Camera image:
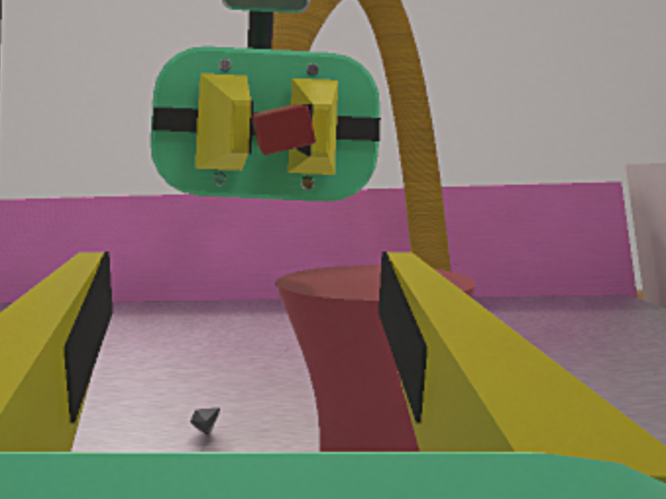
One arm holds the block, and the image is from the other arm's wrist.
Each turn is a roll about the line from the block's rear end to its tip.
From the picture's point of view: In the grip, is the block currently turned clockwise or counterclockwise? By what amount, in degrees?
16° counterclockwise
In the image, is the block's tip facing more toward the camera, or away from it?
toward
